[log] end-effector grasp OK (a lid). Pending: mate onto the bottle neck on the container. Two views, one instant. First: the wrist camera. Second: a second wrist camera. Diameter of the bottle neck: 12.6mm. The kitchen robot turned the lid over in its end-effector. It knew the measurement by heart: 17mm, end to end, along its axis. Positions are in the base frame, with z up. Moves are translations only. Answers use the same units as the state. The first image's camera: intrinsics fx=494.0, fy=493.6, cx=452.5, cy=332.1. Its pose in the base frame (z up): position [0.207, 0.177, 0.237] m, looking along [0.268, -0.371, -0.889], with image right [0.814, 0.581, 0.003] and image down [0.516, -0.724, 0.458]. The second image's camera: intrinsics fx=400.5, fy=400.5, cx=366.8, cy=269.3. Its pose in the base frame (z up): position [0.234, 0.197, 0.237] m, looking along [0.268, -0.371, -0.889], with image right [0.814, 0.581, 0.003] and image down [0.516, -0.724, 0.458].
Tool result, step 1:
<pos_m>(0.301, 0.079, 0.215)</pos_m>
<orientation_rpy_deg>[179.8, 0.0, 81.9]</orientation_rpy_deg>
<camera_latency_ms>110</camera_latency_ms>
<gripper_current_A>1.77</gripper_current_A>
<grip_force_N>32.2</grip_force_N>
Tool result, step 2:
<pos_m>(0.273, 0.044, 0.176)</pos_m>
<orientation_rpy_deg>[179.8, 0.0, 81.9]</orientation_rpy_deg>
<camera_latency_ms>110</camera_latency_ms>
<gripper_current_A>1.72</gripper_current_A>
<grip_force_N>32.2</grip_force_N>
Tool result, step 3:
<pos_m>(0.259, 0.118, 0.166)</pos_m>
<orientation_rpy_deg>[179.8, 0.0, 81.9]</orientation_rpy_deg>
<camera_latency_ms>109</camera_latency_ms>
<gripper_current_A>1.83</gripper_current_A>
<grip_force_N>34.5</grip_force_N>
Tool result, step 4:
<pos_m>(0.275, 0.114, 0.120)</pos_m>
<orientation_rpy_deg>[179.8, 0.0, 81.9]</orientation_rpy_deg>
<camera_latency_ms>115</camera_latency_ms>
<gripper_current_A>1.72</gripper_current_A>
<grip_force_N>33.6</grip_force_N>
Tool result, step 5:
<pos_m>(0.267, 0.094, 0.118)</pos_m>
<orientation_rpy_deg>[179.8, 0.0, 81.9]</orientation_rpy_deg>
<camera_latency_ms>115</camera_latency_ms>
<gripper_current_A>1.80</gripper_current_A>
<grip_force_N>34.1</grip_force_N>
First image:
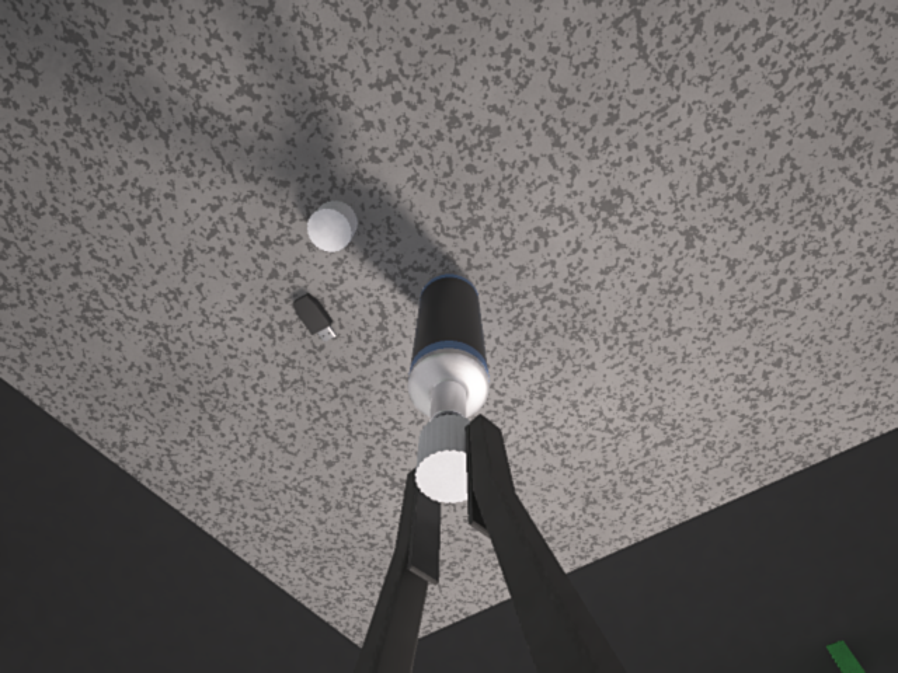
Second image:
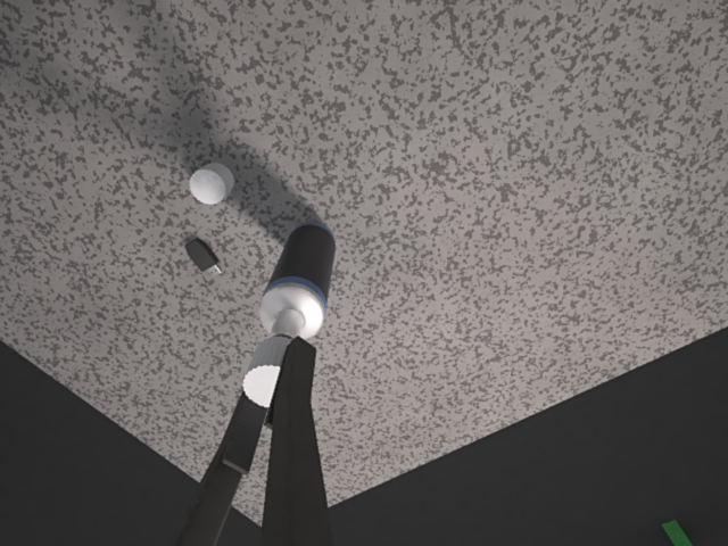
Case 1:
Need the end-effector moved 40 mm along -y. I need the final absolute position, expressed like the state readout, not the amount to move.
(0.267, 0.054, 0.118)
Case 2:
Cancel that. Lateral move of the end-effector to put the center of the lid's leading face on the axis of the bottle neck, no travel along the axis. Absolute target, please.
(0.267, 0.093, 0.118)
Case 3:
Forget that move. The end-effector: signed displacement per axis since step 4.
(-0.008, -0.020, -0.002)
